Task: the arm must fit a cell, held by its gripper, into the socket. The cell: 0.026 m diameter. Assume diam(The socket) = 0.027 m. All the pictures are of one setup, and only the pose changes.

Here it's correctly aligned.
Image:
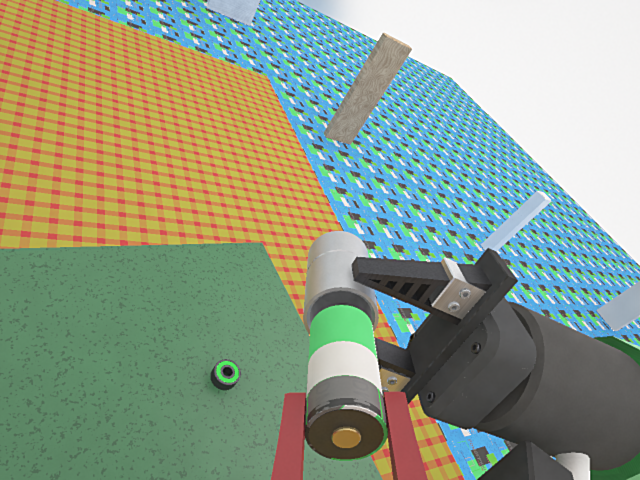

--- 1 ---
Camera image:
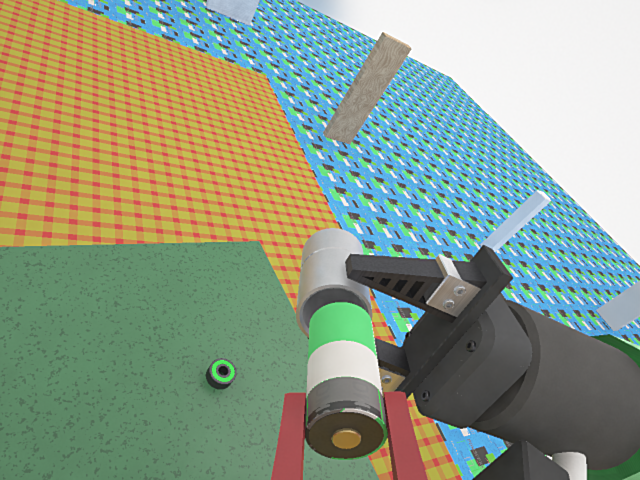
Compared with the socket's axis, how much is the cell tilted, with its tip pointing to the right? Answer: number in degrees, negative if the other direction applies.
-0.3

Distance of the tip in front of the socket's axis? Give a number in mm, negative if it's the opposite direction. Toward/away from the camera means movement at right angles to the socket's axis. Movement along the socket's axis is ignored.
-0.5

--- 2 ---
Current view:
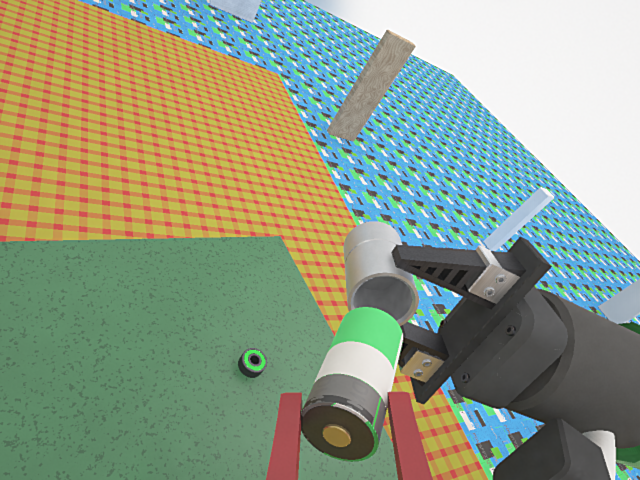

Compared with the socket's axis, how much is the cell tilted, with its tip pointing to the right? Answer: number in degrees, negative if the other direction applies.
+17.1

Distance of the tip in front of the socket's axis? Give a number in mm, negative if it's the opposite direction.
+2.1

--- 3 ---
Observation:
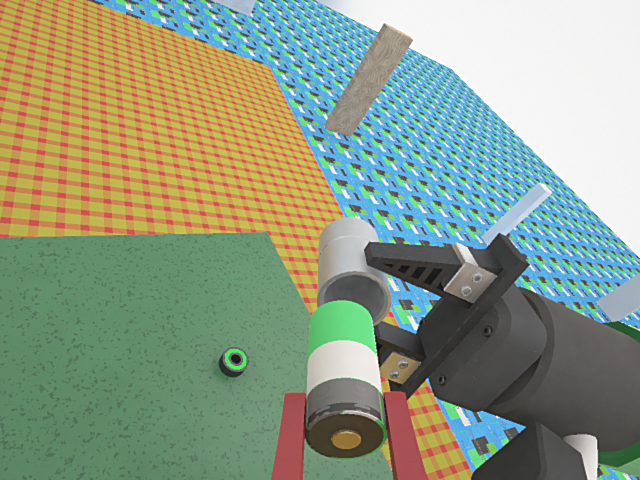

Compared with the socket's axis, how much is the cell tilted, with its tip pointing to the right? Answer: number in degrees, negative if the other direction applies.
0.0

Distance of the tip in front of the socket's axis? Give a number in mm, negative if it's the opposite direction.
-0.9

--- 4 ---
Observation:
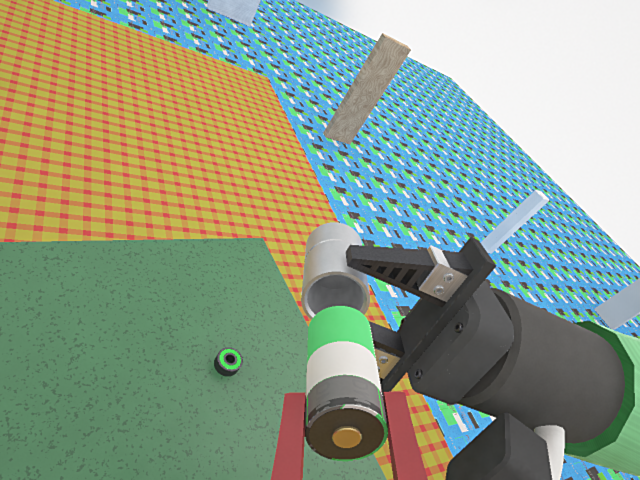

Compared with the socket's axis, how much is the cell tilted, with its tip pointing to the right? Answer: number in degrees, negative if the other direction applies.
-1.3

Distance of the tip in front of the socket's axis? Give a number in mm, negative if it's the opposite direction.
+3.1

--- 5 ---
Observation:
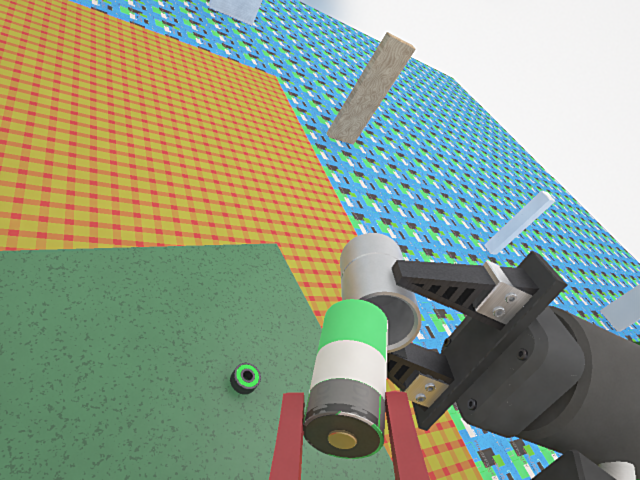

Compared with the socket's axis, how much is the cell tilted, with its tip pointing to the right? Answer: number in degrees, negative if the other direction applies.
+8.9

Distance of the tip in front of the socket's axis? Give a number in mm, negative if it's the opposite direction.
+4.4

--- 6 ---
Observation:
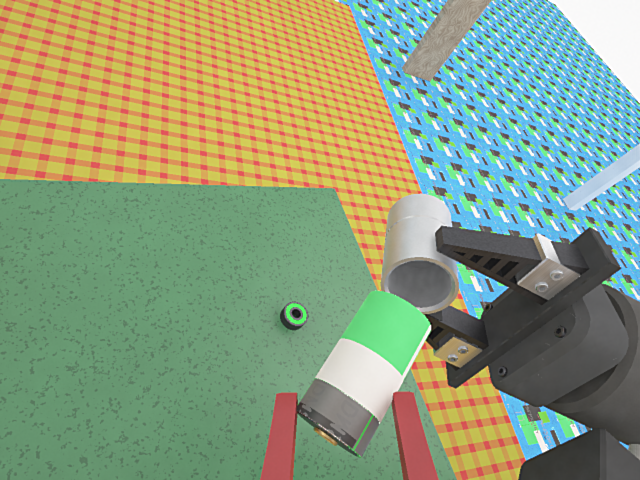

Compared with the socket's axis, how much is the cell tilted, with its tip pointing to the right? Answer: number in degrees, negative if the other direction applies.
+26.2

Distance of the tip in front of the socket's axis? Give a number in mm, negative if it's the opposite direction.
+8.7

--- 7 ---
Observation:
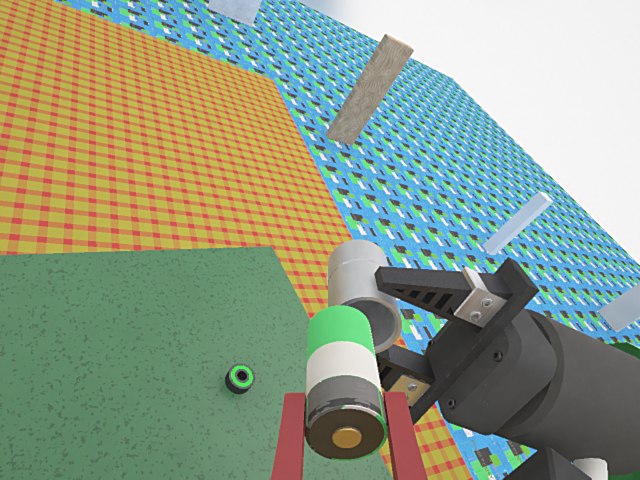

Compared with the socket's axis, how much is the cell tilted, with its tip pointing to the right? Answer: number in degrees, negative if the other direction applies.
-1.4

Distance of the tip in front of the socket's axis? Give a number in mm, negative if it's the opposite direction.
+6.6
